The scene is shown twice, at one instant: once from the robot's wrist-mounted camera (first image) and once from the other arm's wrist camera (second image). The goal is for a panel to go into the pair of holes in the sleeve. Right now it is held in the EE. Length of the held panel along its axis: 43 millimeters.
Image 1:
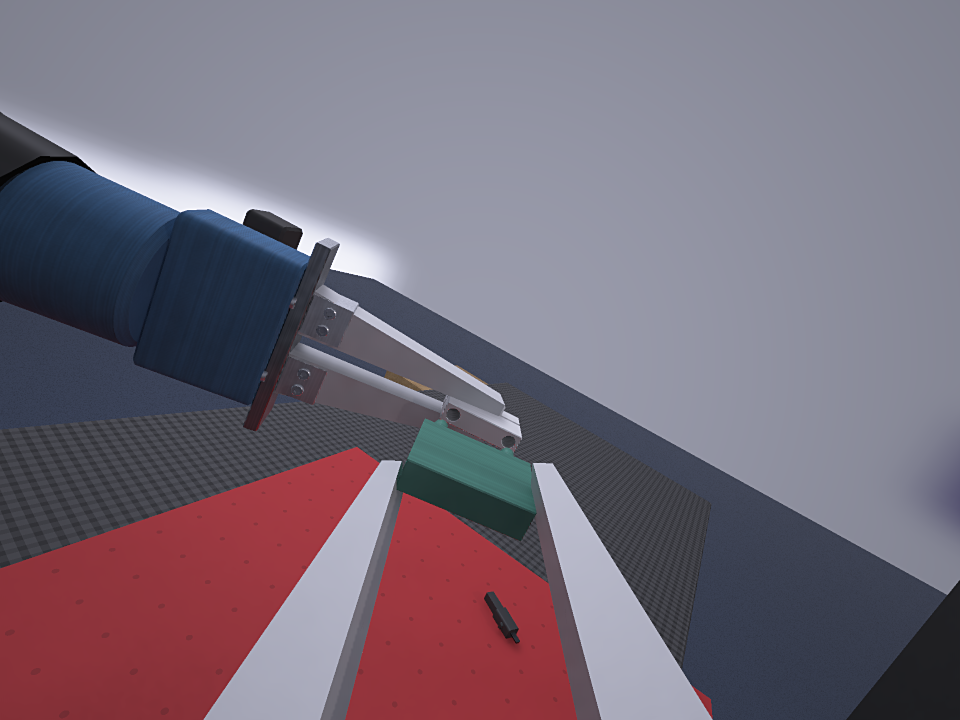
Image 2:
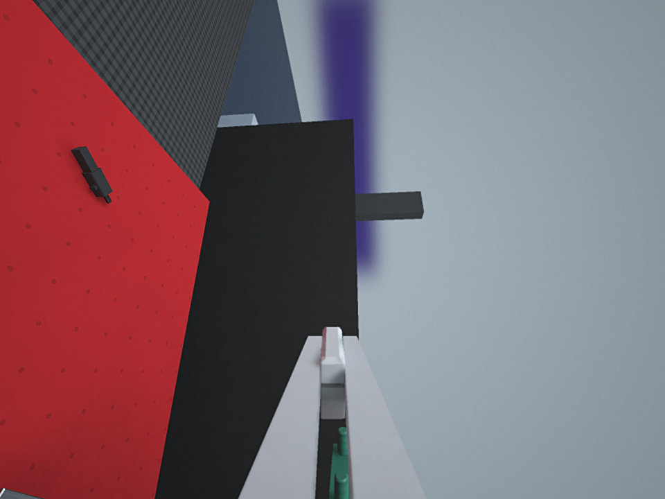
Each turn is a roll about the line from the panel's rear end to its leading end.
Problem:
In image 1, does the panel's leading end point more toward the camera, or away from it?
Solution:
Away
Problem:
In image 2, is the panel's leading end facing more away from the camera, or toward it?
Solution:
Toward
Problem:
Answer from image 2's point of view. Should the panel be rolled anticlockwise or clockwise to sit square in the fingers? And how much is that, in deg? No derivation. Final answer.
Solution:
Clockwise, 22 degrees
